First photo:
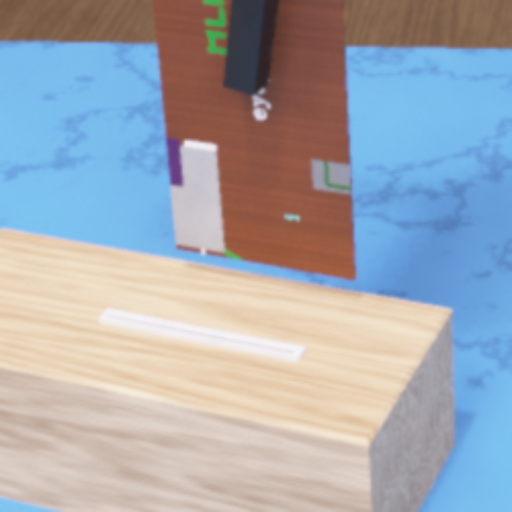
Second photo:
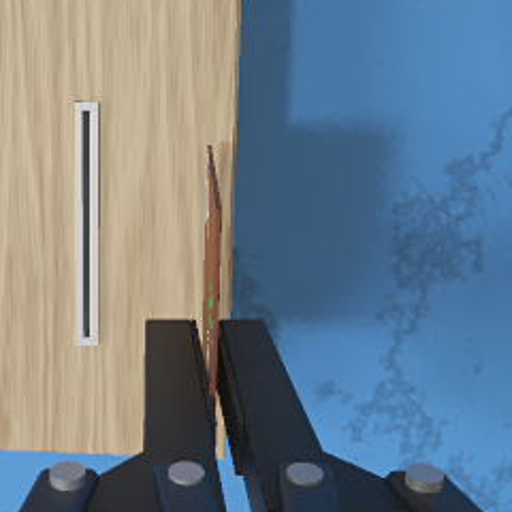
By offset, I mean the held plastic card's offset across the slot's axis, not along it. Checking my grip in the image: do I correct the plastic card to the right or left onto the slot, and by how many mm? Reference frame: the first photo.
Left, 18.9 mm
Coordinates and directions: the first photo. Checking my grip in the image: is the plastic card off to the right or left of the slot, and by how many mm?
Right, 18.9 mm
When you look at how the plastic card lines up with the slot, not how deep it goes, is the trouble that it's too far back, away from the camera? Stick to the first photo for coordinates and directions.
Yes
